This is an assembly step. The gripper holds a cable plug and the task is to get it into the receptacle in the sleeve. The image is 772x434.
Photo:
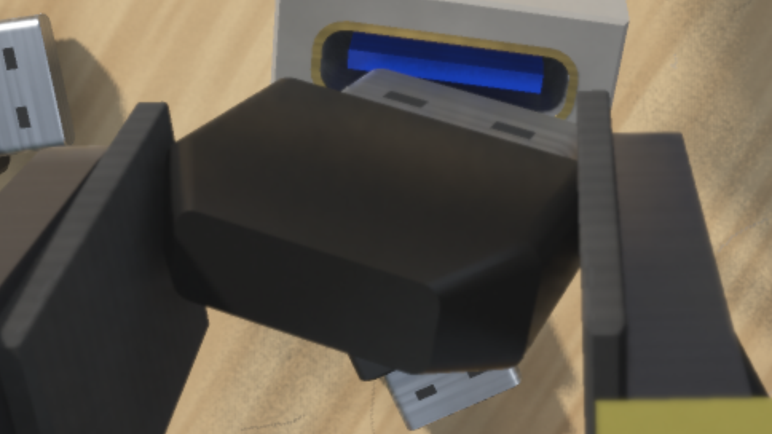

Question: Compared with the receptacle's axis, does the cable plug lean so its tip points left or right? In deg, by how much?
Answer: right, 18°
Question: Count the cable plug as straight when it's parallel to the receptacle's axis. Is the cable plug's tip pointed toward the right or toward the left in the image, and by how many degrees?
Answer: Toward the right, 18°
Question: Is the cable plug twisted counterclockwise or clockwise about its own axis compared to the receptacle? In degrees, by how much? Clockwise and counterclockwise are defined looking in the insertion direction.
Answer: clockwise, 1°
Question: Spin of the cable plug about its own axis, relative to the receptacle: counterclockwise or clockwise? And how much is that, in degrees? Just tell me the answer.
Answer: clockwise, 1°
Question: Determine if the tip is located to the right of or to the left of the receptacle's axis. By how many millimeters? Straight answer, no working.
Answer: right, 3 mm
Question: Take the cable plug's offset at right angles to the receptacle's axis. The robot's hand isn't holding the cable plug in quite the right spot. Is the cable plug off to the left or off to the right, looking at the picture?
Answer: It's off to the right.
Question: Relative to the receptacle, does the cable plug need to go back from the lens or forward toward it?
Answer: Forward toward the lens, 3 mm.
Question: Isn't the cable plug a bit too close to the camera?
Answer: No
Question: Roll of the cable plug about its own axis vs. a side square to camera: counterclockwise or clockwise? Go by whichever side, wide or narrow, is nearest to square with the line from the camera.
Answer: counterclockwise
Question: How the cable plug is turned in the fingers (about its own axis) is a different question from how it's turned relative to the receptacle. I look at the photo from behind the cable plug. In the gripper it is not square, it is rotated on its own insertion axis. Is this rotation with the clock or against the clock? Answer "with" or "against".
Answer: with
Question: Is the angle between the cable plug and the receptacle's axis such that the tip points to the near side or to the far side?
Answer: far side
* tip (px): (475, 127)
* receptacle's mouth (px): (445, 75)
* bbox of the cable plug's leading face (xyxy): [357, 62, 600, 193]
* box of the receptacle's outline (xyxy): [318, 26, 573, 122]
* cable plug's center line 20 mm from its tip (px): (381, 216)
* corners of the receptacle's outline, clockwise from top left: (323, 26), (573, 59), (561, 122), (318, 91)
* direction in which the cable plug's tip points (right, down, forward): [0.28, -0.33, 0.90]
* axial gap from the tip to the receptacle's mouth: 4 mm
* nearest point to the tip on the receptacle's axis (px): (442, 95)
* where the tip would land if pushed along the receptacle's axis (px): (476, 106)
